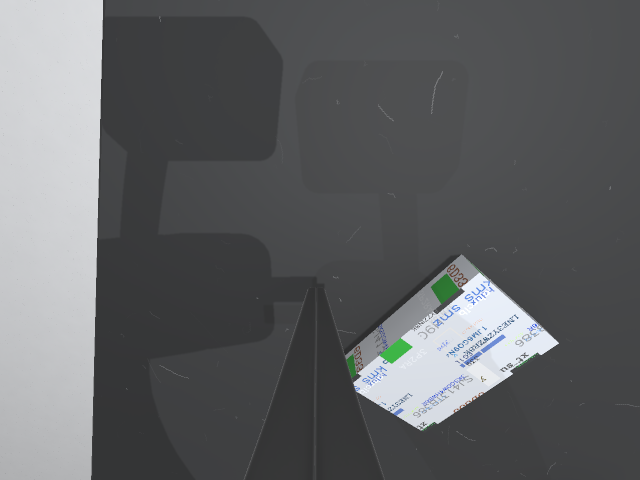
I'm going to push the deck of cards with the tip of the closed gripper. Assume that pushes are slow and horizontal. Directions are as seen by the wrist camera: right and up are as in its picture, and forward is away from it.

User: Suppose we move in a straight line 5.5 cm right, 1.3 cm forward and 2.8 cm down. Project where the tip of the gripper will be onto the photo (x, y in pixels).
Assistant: (427, 342)

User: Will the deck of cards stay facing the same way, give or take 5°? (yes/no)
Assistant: yes
